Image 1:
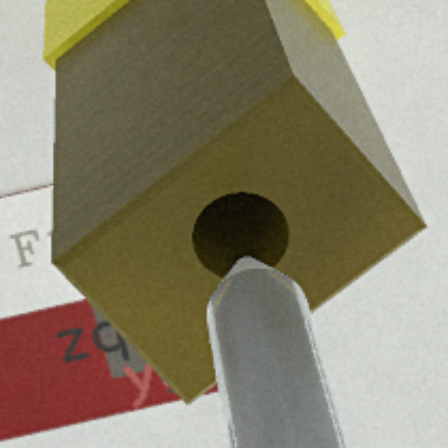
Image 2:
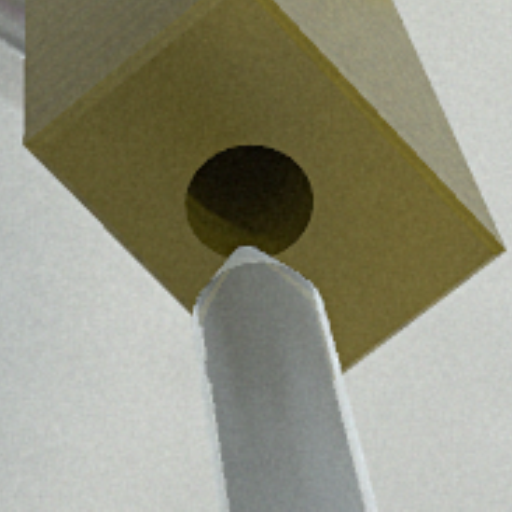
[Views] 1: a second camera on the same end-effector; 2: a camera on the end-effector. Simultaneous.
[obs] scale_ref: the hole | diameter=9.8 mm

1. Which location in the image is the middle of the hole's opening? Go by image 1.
(240, 236)

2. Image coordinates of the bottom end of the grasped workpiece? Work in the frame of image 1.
(247, 267)

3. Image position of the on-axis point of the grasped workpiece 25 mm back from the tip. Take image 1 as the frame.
(283, 427)

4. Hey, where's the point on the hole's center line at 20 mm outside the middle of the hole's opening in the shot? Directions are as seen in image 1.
(266, 347)

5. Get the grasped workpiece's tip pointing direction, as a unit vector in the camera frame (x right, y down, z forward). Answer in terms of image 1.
[-0.01, -0.25, 0.97]

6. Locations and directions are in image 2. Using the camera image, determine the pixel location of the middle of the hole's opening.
(249, 203)

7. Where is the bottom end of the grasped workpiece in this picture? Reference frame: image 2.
(246, 260)

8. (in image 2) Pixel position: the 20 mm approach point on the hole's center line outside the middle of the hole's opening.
(280, 348)

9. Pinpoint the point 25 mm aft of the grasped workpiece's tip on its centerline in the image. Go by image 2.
(289, 472)

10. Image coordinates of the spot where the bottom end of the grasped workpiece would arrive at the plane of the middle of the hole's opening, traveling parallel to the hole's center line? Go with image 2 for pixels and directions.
(235, 207)

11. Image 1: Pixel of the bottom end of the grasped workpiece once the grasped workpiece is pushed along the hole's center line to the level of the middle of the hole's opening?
(237, 227)

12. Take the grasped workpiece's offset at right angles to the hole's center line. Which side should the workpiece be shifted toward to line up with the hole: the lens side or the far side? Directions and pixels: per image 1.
the far side

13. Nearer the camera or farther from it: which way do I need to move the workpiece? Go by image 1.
Farther from it.

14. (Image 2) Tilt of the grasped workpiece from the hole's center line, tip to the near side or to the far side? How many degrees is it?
0°

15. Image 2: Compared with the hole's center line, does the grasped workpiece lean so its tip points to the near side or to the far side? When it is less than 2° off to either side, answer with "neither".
neither

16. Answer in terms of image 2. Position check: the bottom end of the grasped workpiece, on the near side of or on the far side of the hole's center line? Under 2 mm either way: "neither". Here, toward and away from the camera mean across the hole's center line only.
neither
